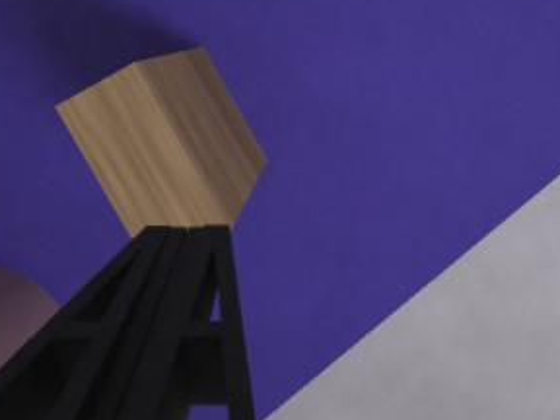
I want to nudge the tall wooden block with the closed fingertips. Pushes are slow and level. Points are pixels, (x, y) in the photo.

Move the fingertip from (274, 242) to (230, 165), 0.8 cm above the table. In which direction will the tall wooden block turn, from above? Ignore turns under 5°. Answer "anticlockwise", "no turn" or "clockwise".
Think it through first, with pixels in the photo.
In the photo, it goes mostly up.
The center of mass is at (182, 138). Projected to the push's height, it's at (205, 121).
The push's line passes through the center of mass.
Pushing up, through the center of mass, slides it with almost no turn.
Answer: no turn
